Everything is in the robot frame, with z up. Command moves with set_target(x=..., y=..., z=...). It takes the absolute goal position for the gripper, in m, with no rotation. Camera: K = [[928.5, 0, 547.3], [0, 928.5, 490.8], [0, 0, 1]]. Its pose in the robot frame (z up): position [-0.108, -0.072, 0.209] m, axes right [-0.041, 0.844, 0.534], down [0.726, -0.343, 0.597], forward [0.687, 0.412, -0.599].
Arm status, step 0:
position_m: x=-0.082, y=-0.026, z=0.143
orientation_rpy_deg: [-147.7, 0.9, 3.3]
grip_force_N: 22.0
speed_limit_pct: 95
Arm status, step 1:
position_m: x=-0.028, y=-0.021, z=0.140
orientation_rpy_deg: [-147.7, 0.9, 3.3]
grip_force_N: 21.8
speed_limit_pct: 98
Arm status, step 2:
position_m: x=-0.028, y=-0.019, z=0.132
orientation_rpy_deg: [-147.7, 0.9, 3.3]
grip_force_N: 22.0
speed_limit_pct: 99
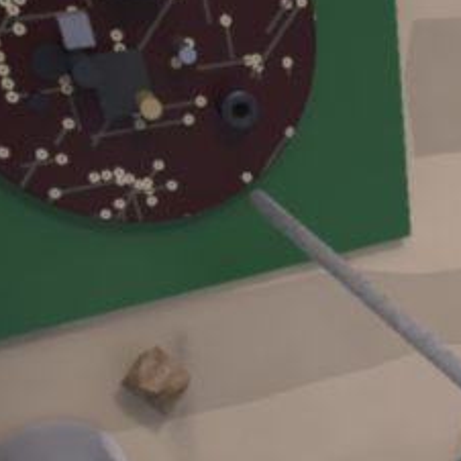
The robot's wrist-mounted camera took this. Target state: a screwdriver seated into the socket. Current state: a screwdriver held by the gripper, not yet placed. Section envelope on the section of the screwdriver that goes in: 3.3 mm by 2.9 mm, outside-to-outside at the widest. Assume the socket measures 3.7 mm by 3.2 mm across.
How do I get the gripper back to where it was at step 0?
set_target(x=-0.082, y=-0.026, z=0.143)

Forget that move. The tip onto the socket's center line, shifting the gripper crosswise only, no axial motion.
set_target(x=-0.033, y=-0.011, z=0.132)

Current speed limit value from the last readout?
99%
